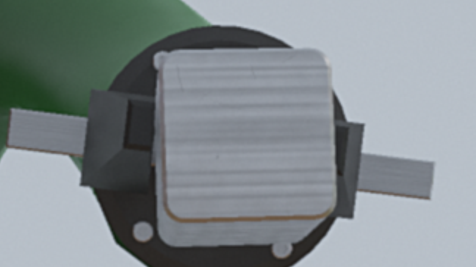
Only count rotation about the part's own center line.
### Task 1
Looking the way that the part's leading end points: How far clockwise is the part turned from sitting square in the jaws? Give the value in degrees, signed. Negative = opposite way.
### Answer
9
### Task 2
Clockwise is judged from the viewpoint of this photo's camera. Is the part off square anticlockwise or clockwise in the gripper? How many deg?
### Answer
anticlockwise, 9°
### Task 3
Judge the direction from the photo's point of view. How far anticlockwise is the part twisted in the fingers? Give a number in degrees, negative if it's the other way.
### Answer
9
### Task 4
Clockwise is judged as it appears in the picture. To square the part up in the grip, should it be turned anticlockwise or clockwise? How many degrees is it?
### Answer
clockwise, 9°
